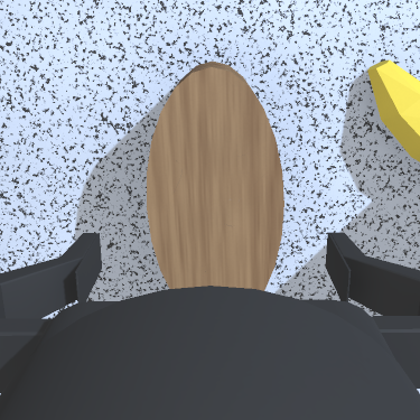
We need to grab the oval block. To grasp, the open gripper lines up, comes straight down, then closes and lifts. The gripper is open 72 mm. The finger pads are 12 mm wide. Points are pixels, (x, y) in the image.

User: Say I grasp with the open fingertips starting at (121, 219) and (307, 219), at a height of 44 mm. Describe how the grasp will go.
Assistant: The fingers miss it, and close on air.
